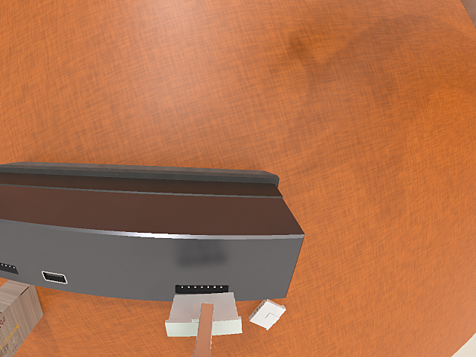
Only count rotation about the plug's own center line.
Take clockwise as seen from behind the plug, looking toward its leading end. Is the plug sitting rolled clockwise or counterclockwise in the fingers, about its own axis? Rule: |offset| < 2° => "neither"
Counterclockwise

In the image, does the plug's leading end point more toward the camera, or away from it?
Away

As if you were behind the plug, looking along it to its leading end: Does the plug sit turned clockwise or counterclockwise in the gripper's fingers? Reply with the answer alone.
Counterclockwise

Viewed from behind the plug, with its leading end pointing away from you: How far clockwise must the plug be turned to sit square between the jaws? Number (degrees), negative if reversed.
+7
